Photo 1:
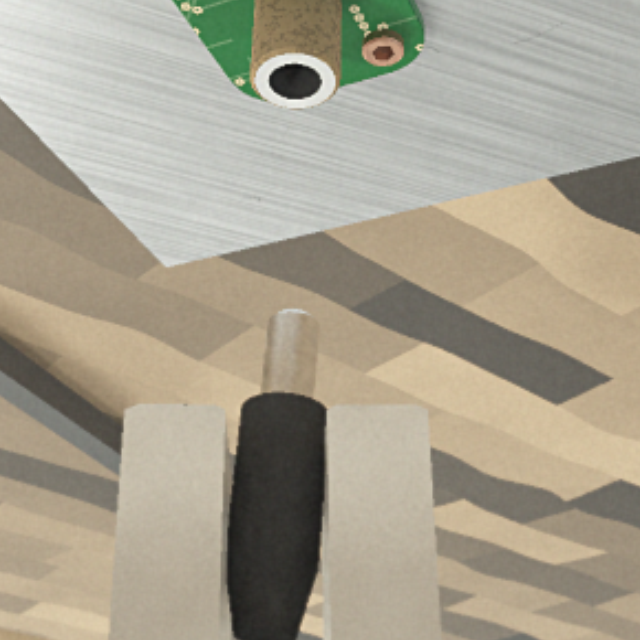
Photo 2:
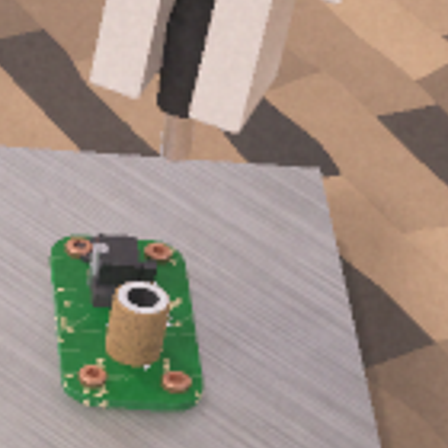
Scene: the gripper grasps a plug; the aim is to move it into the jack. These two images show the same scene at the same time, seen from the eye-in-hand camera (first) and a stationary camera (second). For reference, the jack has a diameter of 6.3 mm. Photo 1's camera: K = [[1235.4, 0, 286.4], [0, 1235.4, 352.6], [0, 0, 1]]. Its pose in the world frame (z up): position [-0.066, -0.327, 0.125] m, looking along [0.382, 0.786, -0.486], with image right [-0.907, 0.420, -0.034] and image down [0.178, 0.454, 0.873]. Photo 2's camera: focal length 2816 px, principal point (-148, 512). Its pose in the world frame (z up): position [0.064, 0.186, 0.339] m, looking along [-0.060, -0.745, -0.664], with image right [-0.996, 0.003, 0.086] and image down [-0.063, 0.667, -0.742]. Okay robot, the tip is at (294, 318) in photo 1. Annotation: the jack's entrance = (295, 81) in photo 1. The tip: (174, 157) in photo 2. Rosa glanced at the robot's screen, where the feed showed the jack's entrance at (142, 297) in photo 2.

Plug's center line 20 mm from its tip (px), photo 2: (188, 59)
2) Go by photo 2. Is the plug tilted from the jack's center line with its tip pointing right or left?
Right
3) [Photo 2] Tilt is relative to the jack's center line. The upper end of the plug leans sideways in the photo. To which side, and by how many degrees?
Left, 3°
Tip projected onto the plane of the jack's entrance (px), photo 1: (302, 83)
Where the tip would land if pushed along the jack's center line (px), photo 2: (146, 300)
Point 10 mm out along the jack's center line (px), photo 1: (292, 149)
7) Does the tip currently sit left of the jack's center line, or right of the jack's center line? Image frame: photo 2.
Right
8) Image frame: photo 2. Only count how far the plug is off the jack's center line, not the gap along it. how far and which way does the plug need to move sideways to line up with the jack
1 mm left
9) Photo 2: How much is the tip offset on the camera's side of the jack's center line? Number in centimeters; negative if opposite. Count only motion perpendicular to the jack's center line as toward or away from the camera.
0.1
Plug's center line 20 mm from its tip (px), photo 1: (277, 496)
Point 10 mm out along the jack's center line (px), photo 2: (151, 254)
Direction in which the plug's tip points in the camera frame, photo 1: [0.08, -0.87, 0.49]
